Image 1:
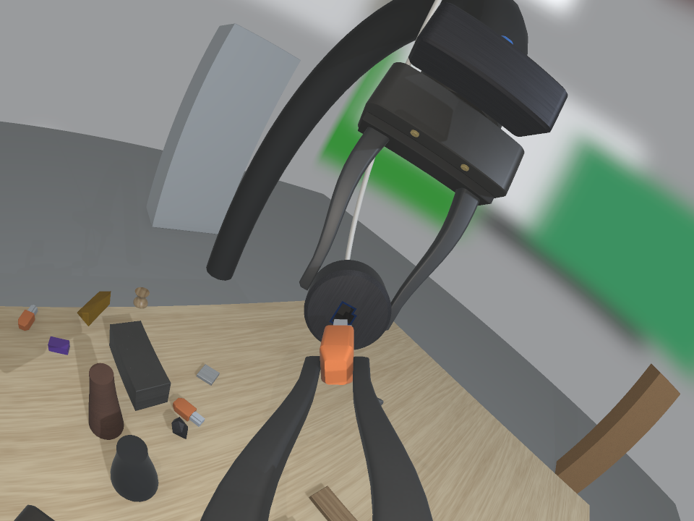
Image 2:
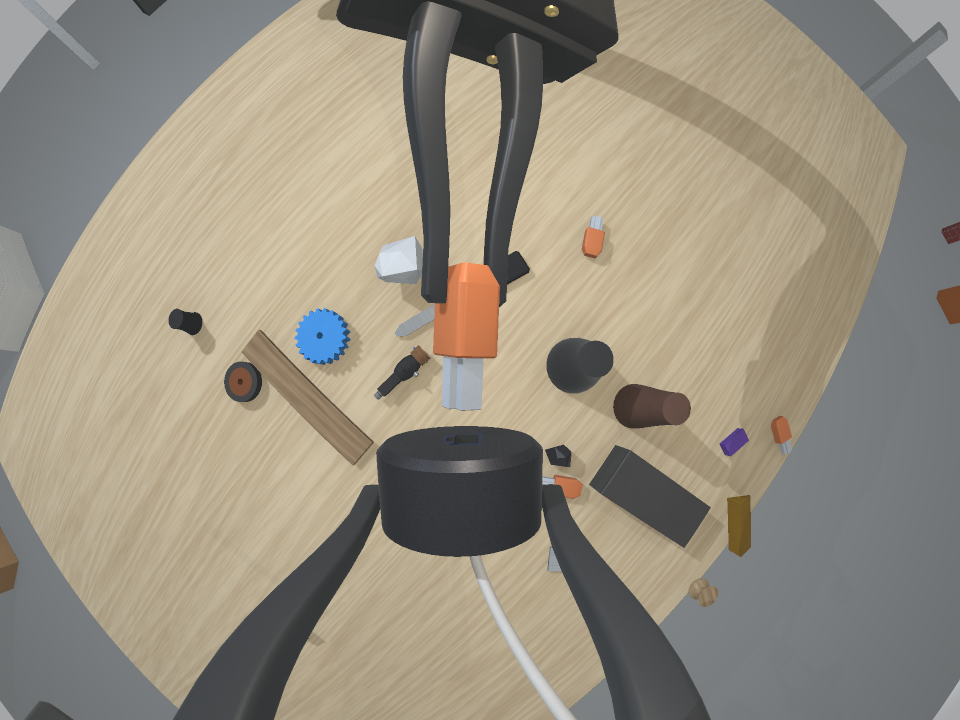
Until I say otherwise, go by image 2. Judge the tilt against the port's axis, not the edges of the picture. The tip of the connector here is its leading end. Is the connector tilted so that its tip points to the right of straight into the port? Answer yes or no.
no

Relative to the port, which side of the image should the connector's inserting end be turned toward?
Right

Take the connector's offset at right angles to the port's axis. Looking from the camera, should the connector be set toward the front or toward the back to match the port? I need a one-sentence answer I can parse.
It should be set toward the front.

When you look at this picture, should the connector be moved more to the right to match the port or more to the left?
right

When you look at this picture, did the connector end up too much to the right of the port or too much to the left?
left
